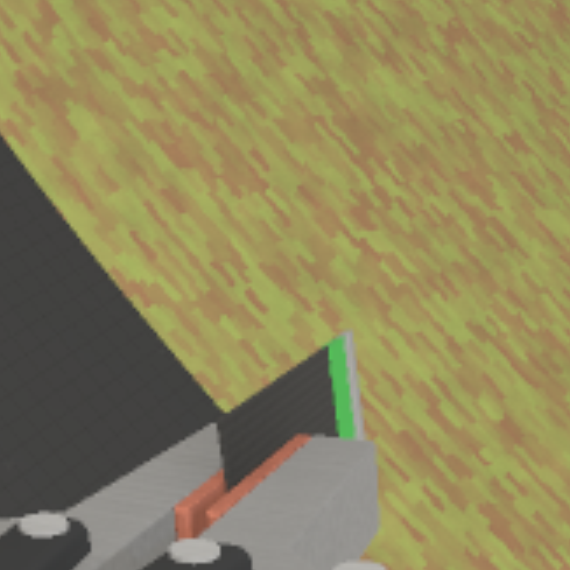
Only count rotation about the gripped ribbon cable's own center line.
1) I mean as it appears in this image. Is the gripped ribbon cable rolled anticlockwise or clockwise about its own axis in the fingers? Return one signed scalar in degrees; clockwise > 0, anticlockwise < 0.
-6
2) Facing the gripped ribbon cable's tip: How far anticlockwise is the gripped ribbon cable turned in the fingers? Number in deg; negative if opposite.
-6
